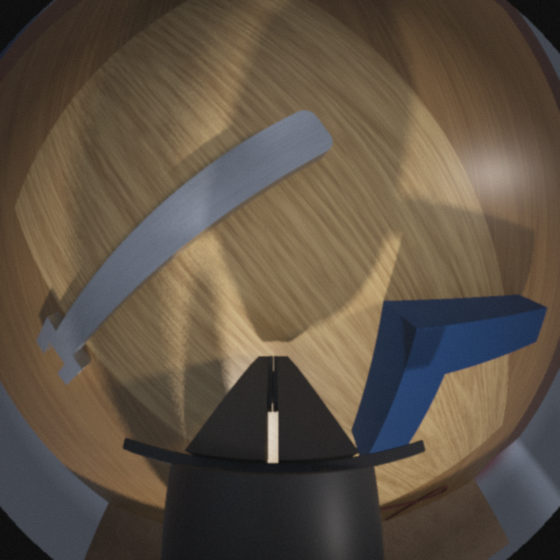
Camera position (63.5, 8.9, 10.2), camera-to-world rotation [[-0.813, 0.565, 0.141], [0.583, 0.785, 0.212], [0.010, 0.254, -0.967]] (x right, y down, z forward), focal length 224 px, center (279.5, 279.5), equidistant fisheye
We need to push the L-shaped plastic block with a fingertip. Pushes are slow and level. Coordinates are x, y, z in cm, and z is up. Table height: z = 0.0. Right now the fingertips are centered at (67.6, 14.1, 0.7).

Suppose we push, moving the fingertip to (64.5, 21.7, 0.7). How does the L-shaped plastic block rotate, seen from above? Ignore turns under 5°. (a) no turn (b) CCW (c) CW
b

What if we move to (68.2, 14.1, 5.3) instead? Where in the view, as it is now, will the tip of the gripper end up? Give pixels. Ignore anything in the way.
(257, 437)
